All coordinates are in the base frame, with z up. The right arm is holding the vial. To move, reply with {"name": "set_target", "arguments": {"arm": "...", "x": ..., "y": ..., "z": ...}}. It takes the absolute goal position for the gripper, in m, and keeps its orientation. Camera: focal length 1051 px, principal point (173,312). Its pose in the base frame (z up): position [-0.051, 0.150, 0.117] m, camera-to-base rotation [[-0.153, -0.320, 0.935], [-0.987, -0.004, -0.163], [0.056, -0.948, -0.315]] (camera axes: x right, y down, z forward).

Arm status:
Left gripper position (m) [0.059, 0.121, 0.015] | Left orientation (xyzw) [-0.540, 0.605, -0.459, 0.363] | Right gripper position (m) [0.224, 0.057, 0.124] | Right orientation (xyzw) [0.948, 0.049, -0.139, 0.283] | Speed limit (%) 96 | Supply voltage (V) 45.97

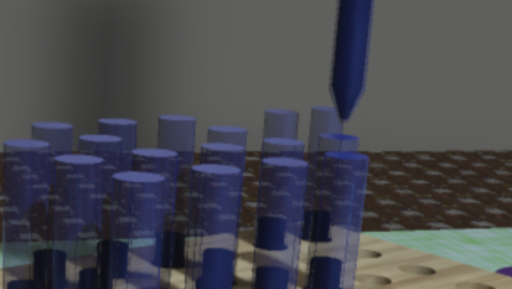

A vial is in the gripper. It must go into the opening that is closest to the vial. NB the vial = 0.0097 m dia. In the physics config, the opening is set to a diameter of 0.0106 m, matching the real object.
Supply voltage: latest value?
45.97 V
